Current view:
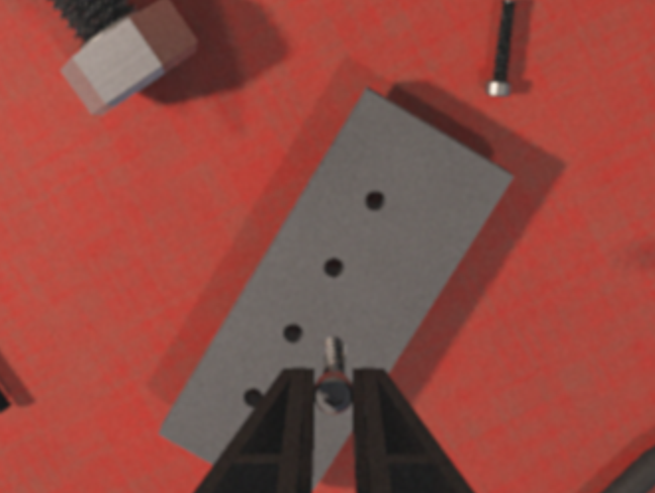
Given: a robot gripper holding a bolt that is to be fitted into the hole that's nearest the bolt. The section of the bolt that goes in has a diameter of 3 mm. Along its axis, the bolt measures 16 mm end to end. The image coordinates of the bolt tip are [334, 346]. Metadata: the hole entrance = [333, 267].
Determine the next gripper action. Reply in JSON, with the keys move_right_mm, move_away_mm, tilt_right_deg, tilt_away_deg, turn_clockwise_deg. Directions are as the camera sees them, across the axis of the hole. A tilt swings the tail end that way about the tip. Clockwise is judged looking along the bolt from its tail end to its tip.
{"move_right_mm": 0.0, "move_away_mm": -0.1, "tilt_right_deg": 0, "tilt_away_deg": 0, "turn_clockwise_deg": 0}
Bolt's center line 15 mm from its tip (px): [333, 392]
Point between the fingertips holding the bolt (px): [333, 397]
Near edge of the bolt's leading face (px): [334, 335]
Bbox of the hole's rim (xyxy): [323, 257, 344, 277]
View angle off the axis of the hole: 17 degrees
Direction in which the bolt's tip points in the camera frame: [0.02, -0.14, 0.99]
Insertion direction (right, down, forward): [0.01, -0.14, 0.99]
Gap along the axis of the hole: 35.6 mm
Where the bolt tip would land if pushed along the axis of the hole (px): [333, 268]
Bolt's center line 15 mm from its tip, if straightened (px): [334, 392]
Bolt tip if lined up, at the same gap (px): [334, 345]
